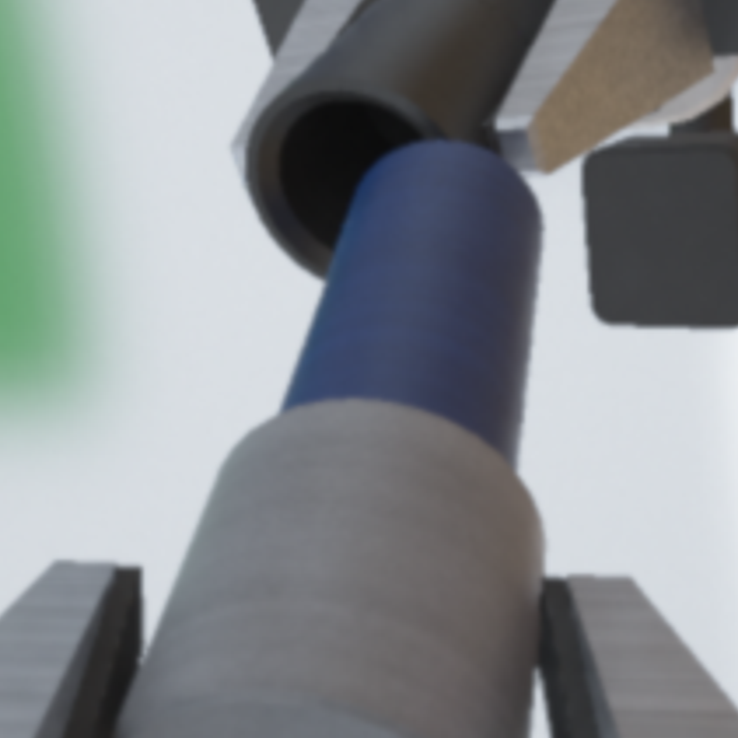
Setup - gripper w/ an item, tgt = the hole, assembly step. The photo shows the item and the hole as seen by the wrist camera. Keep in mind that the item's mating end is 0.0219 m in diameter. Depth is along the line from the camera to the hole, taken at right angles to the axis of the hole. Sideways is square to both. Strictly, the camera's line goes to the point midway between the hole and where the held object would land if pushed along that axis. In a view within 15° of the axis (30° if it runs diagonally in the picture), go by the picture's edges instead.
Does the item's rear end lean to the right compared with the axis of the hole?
yes
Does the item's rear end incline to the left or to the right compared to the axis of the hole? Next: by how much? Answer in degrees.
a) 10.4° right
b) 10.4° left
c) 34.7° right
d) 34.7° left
a
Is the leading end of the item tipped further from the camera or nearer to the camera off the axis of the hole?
further
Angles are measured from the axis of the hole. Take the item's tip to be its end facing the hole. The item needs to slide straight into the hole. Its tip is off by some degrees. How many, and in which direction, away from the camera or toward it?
6.4 degrees, away from the camera.
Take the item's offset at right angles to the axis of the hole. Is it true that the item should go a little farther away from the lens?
Yes
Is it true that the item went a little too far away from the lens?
No
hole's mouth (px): (355, 191)
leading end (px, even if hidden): (449, 219)
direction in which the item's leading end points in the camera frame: [0.18, -0.50, 0.85]
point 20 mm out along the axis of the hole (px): (285, 276)
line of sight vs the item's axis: 31.1°
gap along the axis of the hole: 4.2 mm
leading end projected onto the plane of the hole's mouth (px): (460, 202)
